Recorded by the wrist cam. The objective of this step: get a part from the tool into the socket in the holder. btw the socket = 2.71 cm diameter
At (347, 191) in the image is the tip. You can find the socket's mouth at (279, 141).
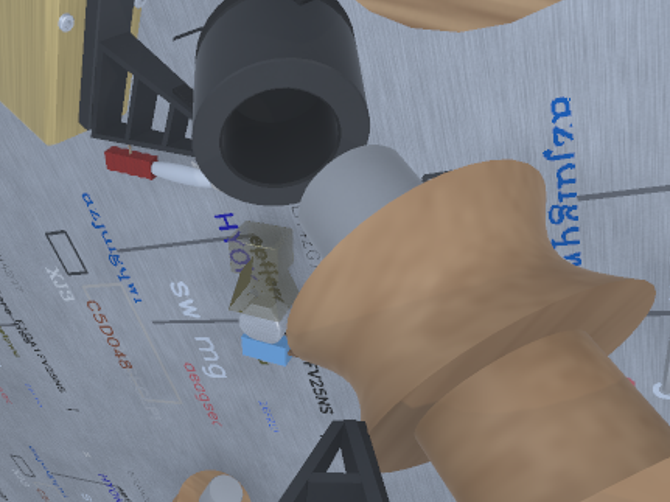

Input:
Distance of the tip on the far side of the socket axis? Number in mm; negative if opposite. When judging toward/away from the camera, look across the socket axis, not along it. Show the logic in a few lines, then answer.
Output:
Tip at (347, 191), socket at (279, 141)
Gap along the axis ≈ 23.6 mm
Pushed straight in, it lands at (337, 118)
Its miss has a component of 13.0 px towards the camera
Scale that way ≈ 3.6 px/mm
Offset = 13.0 / 3.6 = 3.6 mm
Answer: -3.6
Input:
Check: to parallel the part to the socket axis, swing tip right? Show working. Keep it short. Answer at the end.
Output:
Tip at (347, 191)
50 mm back along its center line: (494, 384)
If it were straight, that would be at (378, 403)
The difference has a component of 123.7 px right
At about 6.33 px/mm, that's 123.7 / 6.33 = 19.5 mm
Its rear end leans asin(19.5 / 50) = 23° that way, so its tip points left
Answer: Yes
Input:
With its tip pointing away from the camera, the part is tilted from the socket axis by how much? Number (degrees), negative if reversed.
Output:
-6
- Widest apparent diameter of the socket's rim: 116 px
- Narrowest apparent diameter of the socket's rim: 94 px
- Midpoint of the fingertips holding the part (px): (553, 435)
